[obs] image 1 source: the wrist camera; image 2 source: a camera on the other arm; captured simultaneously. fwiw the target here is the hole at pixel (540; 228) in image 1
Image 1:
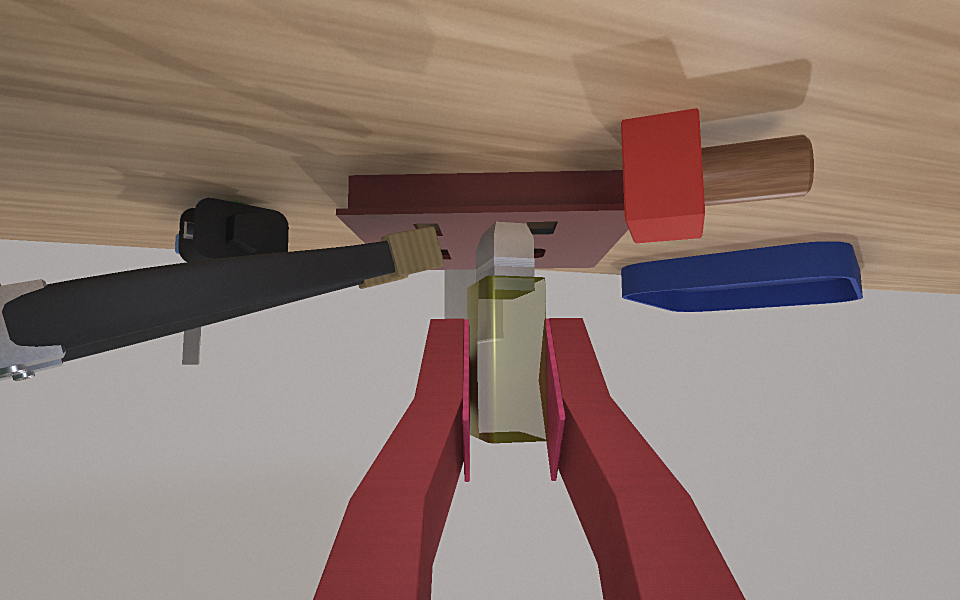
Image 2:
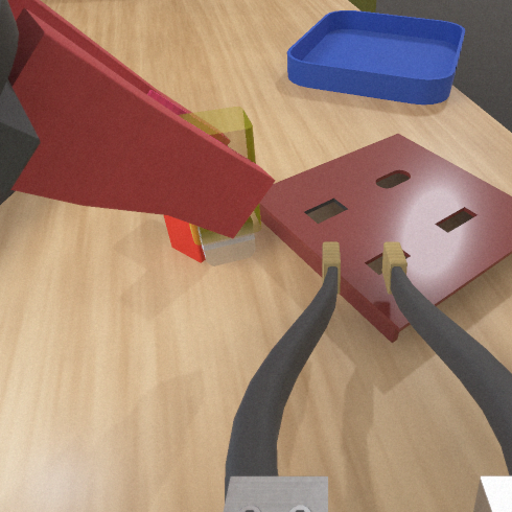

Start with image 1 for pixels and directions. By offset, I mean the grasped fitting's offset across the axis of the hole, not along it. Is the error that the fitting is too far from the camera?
No
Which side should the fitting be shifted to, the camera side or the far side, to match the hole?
The far side, 58.6 mm.
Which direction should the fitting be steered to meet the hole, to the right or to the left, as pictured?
It should be steered to the right.
